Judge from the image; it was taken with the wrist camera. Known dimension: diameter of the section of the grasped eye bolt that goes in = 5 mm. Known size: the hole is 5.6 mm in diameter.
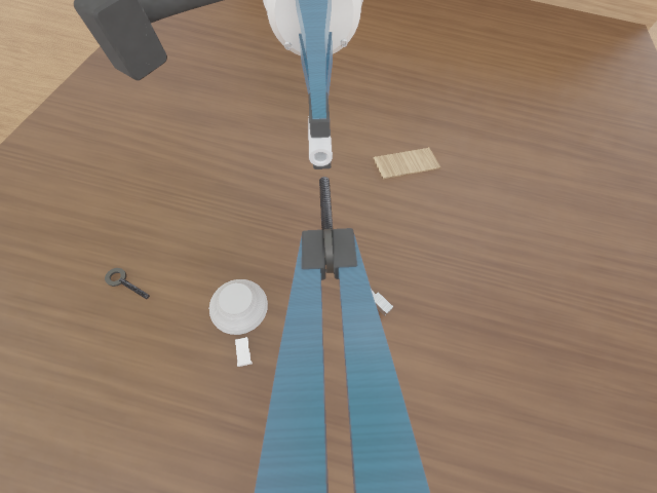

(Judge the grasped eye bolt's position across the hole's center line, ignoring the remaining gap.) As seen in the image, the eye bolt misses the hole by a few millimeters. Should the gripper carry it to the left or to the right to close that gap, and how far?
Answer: To the left, 1 mm
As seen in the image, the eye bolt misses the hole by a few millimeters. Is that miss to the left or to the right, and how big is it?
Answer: To the right, 1 mm
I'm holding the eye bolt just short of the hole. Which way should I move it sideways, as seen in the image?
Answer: Left.
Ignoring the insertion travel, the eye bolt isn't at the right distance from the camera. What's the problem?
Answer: It's too far from the camera.
